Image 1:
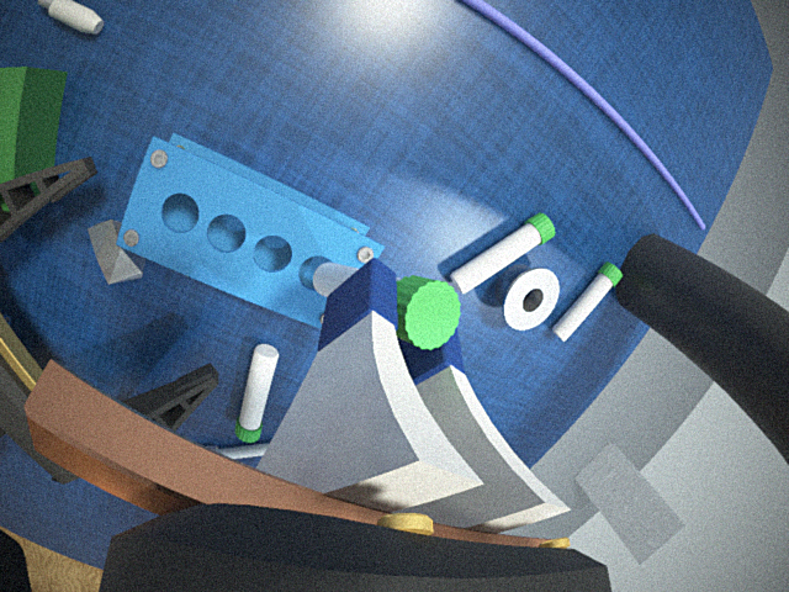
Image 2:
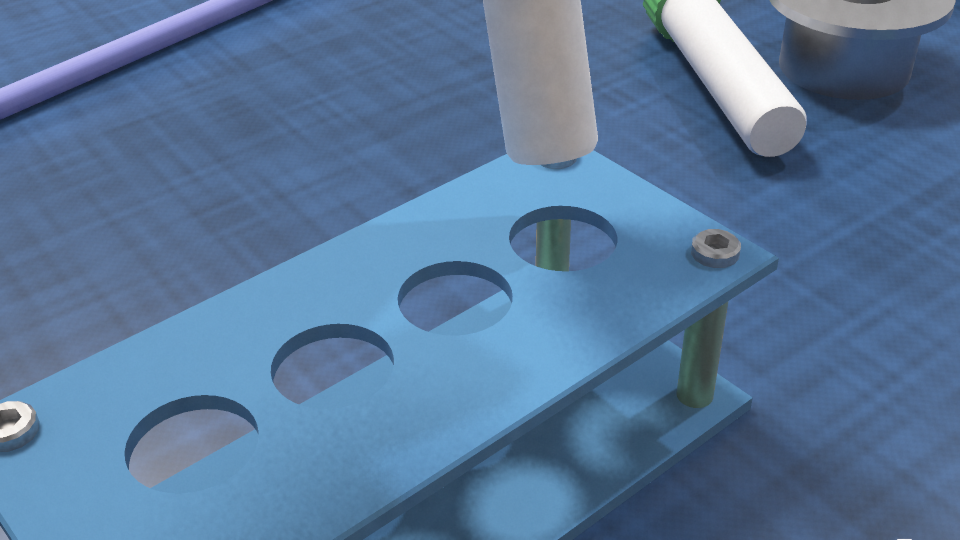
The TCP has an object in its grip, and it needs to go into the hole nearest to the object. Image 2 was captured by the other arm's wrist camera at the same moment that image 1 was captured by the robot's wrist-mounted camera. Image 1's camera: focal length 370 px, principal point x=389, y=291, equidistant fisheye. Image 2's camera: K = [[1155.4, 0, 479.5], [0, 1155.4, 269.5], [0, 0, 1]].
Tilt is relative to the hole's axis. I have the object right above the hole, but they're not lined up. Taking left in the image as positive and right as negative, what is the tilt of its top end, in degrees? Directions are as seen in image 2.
10°
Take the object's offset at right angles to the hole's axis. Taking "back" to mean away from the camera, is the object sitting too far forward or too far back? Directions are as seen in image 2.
too far back
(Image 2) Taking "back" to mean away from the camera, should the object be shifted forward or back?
forward
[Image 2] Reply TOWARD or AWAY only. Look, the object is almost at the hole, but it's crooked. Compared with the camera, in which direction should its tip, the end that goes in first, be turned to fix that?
AWAY
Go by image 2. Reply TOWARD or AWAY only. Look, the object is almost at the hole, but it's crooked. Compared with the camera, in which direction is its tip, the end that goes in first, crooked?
TOWARD
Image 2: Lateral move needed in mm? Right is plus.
2 mm
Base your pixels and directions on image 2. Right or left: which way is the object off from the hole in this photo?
It's off to the left.
